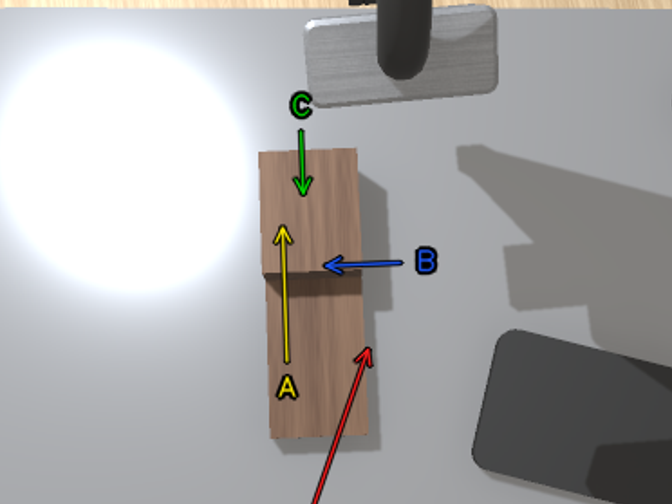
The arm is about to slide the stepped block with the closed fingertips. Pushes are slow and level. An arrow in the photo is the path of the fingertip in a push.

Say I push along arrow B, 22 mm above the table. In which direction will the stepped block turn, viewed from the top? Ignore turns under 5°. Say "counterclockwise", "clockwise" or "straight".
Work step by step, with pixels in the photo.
The push goes from (400, 262) to (326, 265).
In the photo, it goes mostly left.
The center of mass is at (313, 267).
The push's line passes through the center of mass.
Pushing left, through the center of mass, slides it with almost no turn.
Answer: straight
